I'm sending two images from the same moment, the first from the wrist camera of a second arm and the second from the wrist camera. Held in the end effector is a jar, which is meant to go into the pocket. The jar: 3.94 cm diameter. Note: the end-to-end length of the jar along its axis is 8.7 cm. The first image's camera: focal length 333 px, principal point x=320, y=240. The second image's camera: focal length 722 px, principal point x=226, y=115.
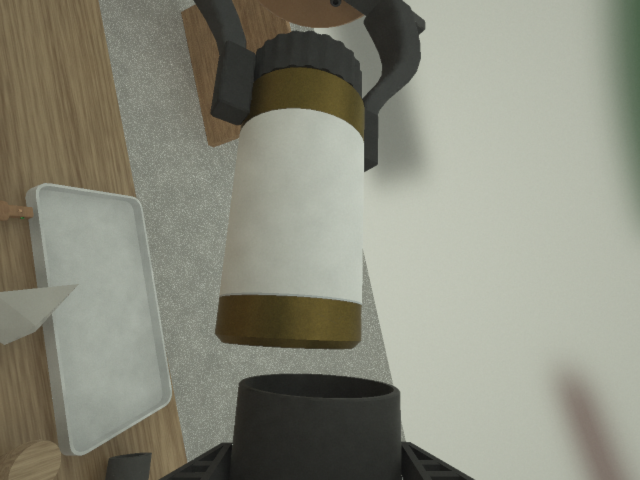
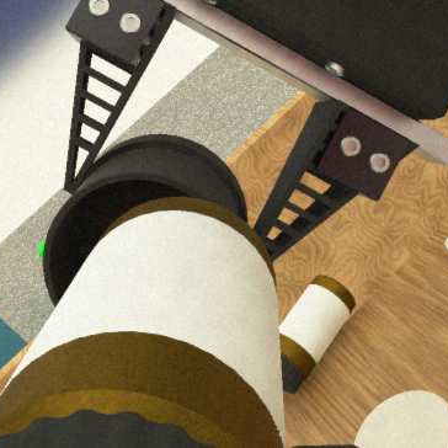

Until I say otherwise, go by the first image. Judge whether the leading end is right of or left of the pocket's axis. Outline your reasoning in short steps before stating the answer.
Leading end at x=288, y=344, pocket at x=319, y=383
Gap along the axis ≈ 10.3 mm
Pushed straight in, it lands at x=285, y=385
Its miss has a component of 33.3 px left
Scale that way ≈ 3.66 px/mm
Offset = 33.3 / 3.66 = 9.1 mm
=> left

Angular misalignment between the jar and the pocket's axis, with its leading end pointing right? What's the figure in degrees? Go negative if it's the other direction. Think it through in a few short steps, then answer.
Leading end at x=288, y=344
50 mm back along its center line: x=300, y=177
If it were straight, that would be at x=300, y=177
The difference has a component of 0.0 px left
At about 3.21 px/mm, that's 0.0 / 3.21 = 0.0 mm
Its back end leans asin(0.0 / 50) = 0° that way
=> 0

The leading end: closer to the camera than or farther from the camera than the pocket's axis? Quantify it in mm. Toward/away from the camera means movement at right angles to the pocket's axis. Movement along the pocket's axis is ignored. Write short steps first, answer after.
The first image: leading end at x=288, y=344, pocket at x=319, y=383
The second image: leading end at x=182, y=284, pocket at x=139, y=268
Let g be the gap along the axis, d the offset away from the first image's camera, and s the offset to the right in the first image
s ≈ -9.1 mm
In the first image it looks 9.3 mm out along the axis: 0.99 g + 0.14 d + 0.01 s = 9.3
In the second image it looks -0.3 mm out along the axis: 0.4 g + 0.91 d - 0.08 s = -0.3
Solving: g = 10.3 mm, d = -5.7 mm
=> 5.7 mm closer
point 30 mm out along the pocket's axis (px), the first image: x=324, y=277
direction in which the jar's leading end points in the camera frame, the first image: [-0.05, 0.96, -0.26]
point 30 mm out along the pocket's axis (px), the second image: x=113, y=330
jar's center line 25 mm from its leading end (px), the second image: x=167, y=342
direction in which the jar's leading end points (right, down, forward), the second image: [0.04, -0.17, 0.98]
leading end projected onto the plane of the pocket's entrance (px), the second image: x=187, y=266

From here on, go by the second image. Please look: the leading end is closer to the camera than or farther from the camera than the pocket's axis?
closer
